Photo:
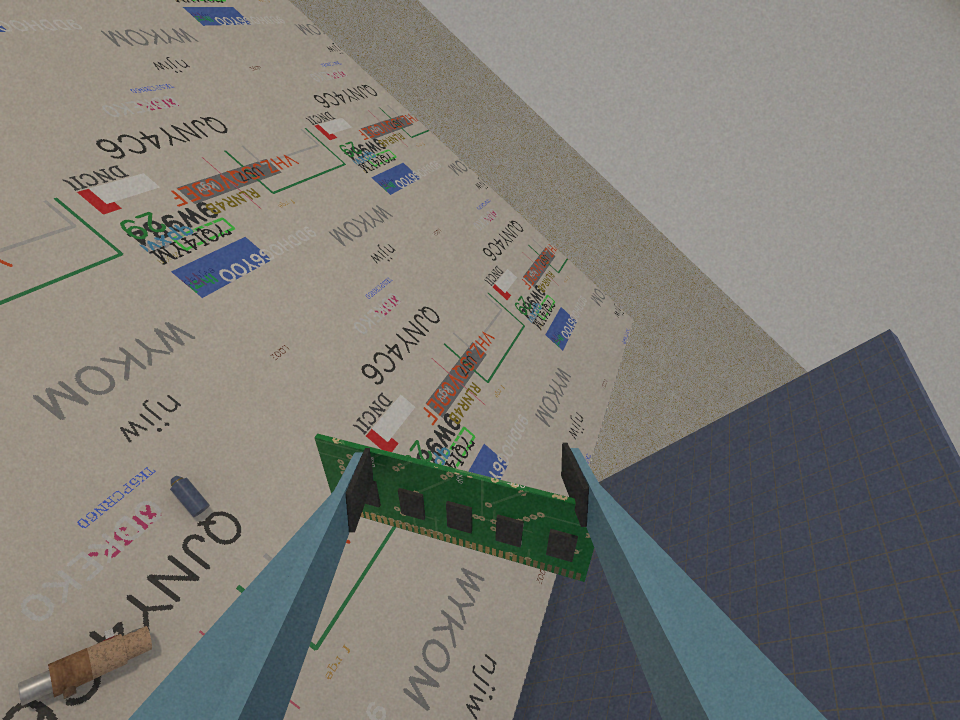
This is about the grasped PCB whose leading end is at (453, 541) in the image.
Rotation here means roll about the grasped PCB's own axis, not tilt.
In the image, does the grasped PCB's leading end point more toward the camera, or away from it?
Away

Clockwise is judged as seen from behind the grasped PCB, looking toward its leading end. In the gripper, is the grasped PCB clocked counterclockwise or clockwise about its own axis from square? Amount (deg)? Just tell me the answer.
Clockwise, 19 degrees

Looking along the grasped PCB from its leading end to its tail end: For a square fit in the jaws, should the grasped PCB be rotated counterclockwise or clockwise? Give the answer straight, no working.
Clockwise
